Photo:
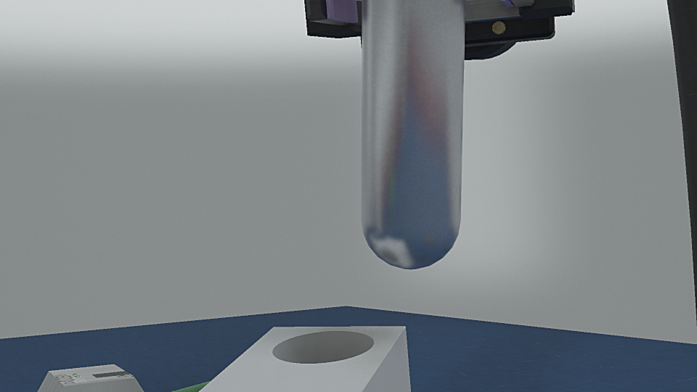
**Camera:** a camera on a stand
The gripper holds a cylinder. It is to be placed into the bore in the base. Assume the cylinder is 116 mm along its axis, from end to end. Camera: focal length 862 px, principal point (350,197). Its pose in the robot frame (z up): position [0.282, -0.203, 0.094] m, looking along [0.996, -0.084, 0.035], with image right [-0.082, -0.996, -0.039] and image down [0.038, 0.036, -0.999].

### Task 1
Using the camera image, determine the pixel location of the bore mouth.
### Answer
(323,346)

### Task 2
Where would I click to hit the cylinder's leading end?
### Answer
(410,267)

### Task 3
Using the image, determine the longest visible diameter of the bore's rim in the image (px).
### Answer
102 px

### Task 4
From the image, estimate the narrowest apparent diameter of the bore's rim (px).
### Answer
31 px

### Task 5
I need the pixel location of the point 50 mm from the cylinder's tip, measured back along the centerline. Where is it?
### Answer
(412,100)

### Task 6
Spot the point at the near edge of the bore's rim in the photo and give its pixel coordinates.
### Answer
(321,363)

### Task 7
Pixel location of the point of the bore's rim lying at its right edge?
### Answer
(374,342)

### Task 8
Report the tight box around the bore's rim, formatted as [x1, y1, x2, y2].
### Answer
[272, 331, 373, 363]

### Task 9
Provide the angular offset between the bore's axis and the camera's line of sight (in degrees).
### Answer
73°

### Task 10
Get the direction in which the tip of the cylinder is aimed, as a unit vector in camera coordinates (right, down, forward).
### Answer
[0.00, 0.99, 0.14]

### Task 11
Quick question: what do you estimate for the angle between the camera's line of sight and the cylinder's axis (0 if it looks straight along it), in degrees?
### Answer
77°

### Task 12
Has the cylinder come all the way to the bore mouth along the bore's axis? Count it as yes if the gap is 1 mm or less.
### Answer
No

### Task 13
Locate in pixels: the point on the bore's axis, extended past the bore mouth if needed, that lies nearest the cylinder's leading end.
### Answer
(316,273)

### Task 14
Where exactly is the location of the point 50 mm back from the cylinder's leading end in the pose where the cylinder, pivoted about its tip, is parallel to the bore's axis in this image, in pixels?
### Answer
(396,101)

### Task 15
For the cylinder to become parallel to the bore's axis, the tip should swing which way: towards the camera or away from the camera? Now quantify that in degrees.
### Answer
0°

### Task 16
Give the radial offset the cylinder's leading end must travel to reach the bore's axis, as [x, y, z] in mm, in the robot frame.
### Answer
[5.4, 28.1, -0.9]

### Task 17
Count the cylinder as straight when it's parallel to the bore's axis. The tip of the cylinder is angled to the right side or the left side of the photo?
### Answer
It is angled to the left side.

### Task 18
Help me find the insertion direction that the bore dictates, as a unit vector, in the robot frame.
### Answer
[0.17, -0.06, -0.98]

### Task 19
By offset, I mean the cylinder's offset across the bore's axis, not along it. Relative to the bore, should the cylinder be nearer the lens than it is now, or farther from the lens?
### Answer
Farther

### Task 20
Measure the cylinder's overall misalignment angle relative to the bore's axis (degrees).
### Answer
5°
